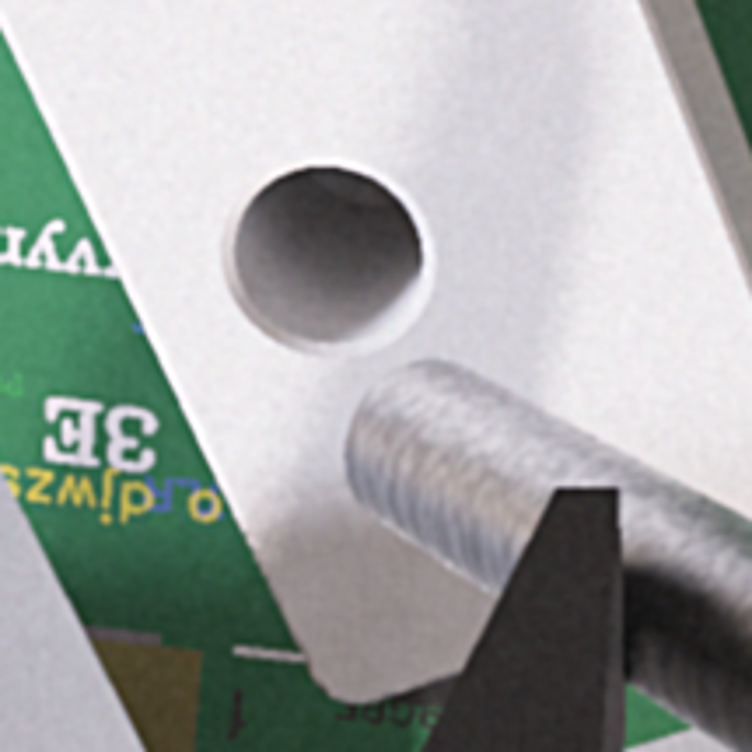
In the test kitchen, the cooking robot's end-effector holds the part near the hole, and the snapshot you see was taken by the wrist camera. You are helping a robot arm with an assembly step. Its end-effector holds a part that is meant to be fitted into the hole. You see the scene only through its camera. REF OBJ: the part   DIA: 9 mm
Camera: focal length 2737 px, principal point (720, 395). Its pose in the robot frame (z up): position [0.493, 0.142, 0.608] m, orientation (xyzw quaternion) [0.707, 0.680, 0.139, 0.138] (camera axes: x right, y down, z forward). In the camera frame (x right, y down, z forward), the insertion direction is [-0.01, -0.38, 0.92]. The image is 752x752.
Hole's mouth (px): (327, 259)
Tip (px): (423, 443)
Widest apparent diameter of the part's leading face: 176 px
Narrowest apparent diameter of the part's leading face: 147 px
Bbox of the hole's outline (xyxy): [231, 167, 423, 347]
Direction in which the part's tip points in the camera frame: [-0.56, -0.26, 0.79]
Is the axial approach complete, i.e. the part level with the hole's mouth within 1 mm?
No
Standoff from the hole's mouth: 13 mm
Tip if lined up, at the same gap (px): (296, 344)
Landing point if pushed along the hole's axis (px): (444, 352)
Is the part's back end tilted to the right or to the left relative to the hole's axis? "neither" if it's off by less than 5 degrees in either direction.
Right
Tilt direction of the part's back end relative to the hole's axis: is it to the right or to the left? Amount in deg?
30 degrees right
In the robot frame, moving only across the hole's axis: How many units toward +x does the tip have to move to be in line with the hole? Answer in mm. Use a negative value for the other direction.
-6
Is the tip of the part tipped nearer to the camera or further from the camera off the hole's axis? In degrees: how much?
15 degrees further
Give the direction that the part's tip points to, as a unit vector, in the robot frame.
[0.04, -0.55, -0.83]
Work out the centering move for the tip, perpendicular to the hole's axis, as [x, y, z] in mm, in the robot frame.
[-5.7, -5.9, 0.0]
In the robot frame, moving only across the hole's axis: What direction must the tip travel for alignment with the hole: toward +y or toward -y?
-y
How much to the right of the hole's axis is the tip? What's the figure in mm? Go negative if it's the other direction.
8
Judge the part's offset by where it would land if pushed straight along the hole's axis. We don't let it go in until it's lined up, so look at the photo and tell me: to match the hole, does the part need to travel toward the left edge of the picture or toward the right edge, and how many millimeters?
Toward the left edge, 8 mm
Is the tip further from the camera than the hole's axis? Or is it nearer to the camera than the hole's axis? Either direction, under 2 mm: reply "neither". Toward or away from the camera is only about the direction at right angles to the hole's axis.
Further
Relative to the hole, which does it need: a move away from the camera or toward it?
toward
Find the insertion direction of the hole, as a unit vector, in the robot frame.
[0.00, 0.00, -1.00]
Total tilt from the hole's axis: 34 degrees
